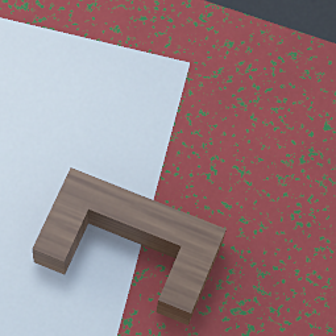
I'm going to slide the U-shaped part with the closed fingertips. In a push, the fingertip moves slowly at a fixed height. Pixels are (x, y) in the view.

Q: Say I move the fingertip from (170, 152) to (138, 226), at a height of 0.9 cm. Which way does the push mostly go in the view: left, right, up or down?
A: down

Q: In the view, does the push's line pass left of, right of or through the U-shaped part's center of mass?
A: Through it

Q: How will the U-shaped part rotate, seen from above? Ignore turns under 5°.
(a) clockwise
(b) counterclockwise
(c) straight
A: c
